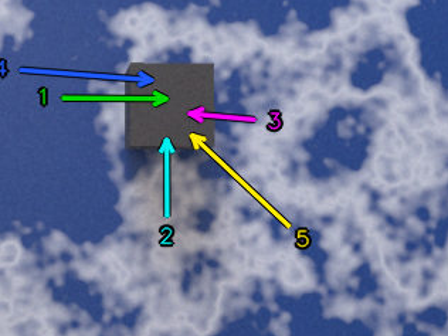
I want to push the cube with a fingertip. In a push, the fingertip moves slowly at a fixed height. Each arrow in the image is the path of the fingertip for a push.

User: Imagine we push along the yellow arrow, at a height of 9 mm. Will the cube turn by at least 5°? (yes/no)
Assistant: no
